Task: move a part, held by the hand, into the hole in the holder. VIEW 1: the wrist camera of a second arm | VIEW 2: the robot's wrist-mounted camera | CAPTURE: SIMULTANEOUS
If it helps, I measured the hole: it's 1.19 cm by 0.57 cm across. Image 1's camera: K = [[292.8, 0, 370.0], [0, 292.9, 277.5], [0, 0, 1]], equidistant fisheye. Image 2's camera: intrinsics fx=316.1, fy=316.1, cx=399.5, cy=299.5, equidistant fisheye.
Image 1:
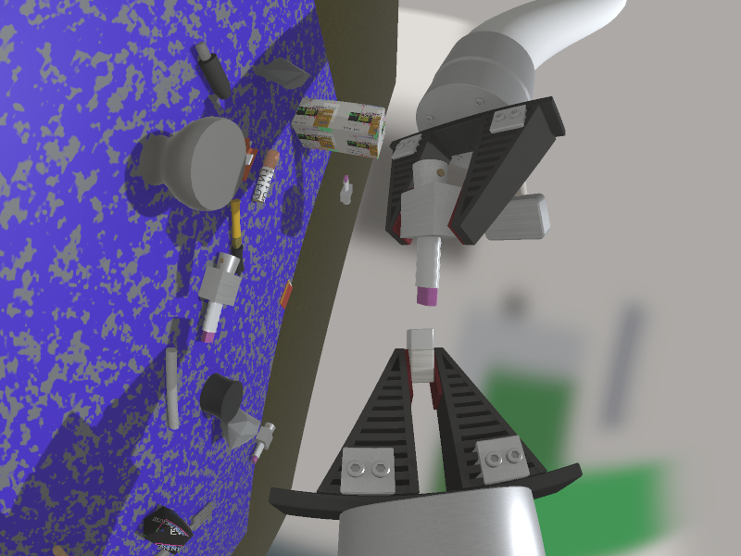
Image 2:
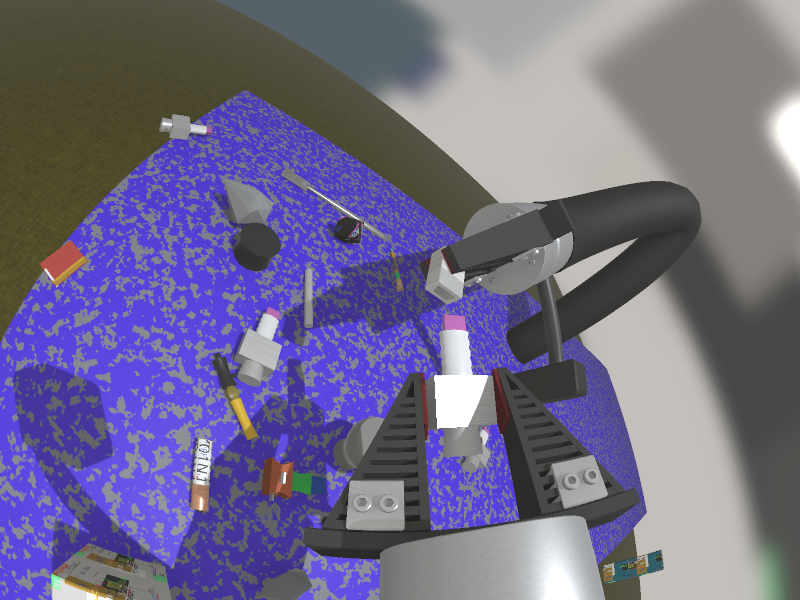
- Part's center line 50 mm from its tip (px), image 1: (429, 193)
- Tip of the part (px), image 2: (452, 317)
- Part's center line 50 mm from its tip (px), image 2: (461, 423)

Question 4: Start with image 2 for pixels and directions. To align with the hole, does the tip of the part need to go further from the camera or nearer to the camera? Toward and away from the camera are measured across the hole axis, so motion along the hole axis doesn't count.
Nearer

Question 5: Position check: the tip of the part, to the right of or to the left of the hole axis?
Right

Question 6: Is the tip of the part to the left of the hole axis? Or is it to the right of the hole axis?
Right
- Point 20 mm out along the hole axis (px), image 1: (418, 287)

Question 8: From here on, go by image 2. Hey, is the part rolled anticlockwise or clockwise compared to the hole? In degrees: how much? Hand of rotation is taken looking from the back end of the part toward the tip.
Anticlockwise, 23.1°
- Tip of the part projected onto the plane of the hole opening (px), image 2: (454, 298)

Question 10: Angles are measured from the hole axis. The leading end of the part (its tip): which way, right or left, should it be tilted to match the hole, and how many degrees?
Right, 12.9°

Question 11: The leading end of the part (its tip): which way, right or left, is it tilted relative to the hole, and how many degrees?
Left, 12.9°
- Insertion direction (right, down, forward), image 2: [0.21, -0.81, 0.55]
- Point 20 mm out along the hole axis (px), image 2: (437, 329)
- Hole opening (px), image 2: (443, 293)

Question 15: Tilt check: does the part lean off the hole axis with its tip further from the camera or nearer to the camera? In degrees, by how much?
Nearer, 8.7°

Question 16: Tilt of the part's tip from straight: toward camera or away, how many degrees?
Toward, 8.7°
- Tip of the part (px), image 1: (425, 304)
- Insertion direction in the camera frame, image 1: [0.00, 0.98, -0.20]
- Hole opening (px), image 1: (419, 329)
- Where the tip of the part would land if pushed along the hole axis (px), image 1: (426, 328)

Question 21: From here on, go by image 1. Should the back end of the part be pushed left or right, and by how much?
Left, 4.7°

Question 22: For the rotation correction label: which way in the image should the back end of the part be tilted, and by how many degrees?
Left, 4.7°

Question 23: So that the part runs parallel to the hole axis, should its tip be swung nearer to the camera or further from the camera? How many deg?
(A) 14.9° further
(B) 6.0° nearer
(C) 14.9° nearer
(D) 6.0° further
C

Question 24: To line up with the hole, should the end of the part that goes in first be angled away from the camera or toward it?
toward
